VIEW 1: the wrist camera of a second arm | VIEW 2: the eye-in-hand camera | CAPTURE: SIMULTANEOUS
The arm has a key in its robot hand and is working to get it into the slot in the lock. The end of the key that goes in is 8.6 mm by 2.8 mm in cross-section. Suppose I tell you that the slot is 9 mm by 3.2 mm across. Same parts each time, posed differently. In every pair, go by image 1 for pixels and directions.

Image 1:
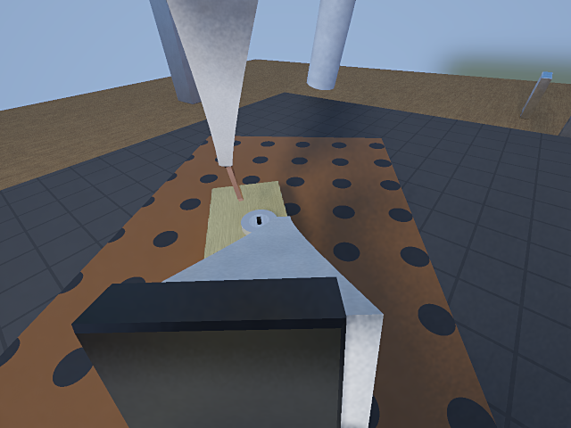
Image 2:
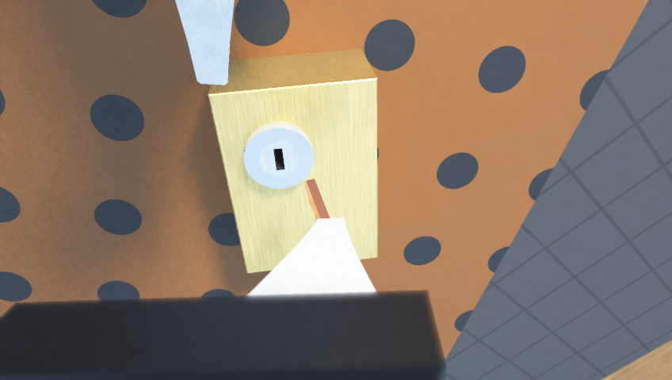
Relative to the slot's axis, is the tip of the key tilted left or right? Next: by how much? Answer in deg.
Right, 9.0 degrees

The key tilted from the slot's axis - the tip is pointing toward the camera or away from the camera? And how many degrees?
Toward, 11.2 degrees

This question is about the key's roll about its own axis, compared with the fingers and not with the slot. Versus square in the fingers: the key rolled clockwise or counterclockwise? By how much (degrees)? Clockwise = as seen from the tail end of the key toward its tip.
Counterclockwise, 3.1 degrees

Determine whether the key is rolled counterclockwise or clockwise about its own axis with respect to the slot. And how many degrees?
0.0 degrees
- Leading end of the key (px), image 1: (241, 200)
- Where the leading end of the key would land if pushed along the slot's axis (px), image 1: (245, 223)
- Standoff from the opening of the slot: 19.8 mm

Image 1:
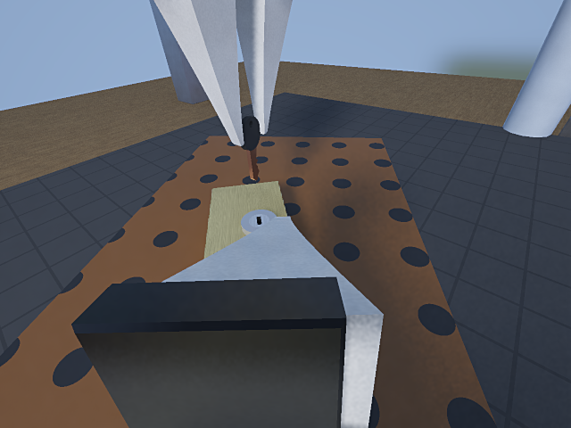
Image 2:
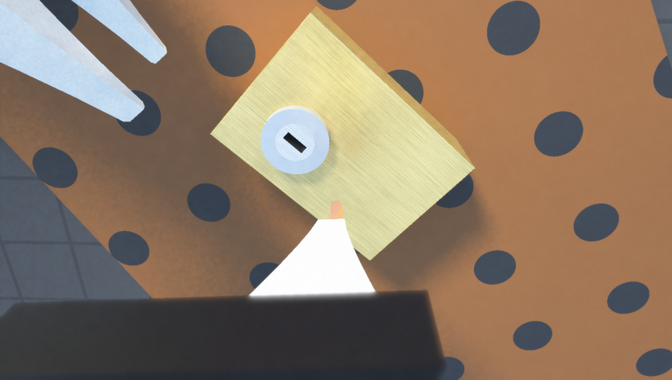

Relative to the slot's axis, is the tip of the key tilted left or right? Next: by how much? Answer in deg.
Left, 0.2 degrees

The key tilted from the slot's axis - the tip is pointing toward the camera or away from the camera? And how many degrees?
Away, 0.3 degrees

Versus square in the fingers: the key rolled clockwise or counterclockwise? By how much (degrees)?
Counterclockwise, 10.1 degrees

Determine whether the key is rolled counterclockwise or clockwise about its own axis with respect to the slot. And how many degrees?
Clockwise, 34.4 degrees
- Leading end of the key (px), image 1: (255, 179)
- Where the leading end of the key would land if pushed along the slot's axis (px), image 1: (258, 201)
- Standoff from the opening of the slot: 19.7 mm

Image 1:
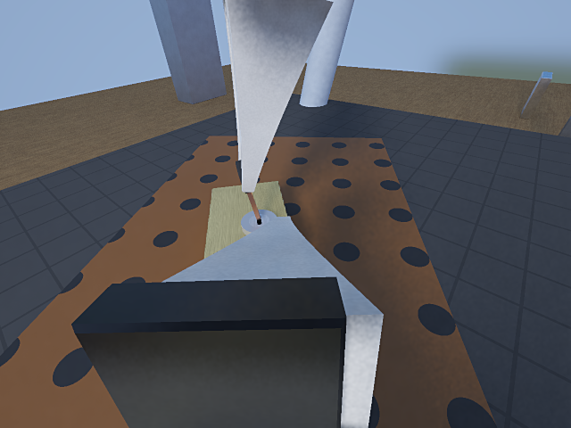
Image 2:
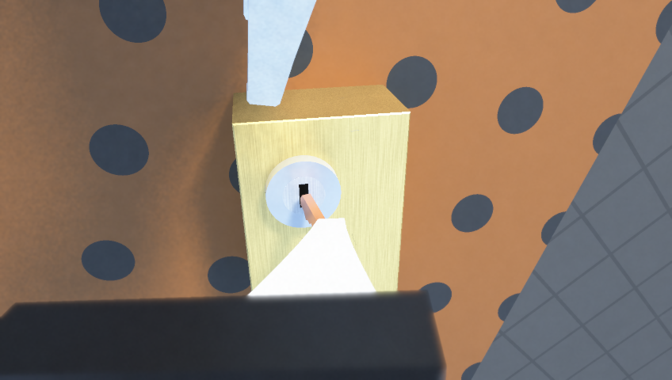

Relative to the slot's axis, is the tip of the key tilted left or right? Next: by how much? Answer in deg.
Right, 9.9 degrees

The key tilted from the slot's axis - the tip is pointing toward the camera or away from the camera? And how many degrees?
Toward, 3.8 degrees

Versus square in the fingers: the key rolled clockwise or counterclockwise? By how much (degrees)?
Counterclockwise, 1.3 degrees

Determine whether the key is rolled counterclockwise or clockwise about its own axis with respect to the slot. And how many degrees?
Counterclockwise, 2.9 degrees
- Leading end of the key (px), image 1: (258, 218)
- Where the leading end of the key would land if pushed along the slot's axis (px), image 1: (258, 219)
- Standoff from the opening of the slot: 0.6 mm

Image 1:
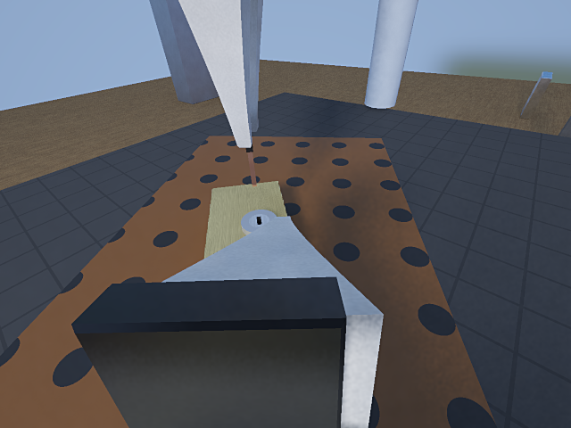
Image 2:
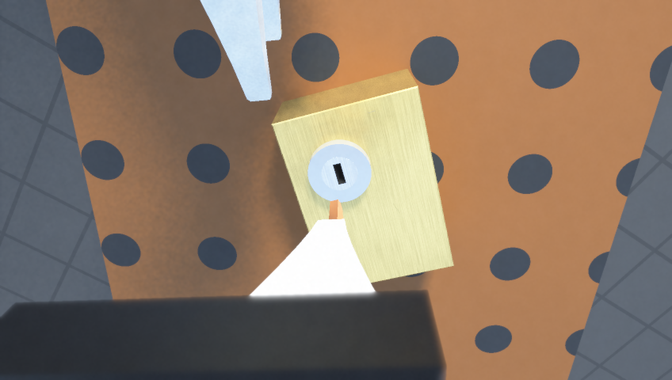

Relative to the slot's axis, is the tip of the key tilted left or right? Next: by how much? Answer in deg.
0.0 degrees

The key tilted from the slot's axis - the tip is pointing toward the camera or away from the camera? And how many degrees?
Toward, 0.4 degrees

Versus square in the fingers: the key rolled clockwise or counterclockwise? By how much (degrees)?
Counterclockwise, 11.9 degrees

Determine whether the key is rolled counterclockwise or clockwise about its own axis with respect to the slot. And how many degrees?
0.0 degrees
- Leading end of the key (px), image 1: (254, 185)
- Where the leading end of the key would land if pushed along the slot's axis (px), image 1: (259, 220)
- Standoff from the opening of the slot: 28.8 mm

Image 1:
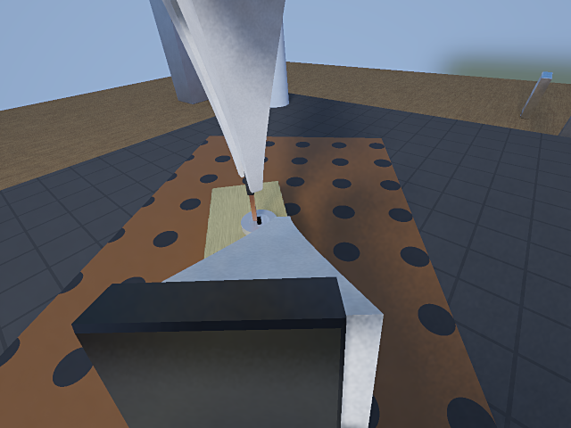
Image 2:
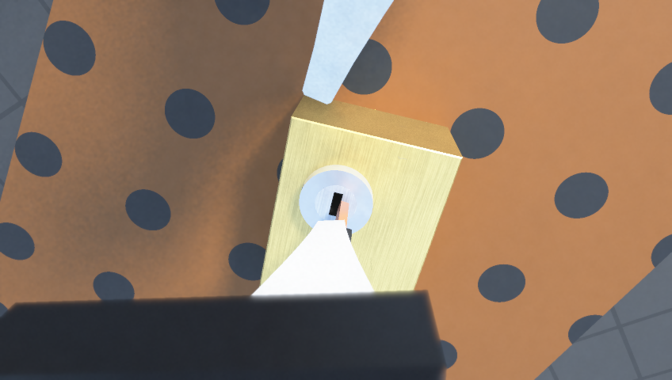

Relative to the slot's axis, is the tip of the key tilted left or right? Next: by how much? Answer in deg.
0.0 degrees

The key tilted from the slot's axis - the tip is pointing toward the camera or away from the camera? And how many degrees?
0.0 degrees

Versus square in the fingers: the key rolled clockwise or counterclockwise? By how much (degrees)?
Clockwise, 19.3 degrees

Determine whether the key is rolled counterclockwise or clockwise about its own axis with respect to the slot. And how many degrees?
Clockwise, 3.3 degrees
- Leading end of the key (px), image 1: (255, 220)
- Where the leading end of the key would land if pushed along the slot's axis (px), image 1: (255, 220)
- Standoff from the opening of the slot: 0.1 mm
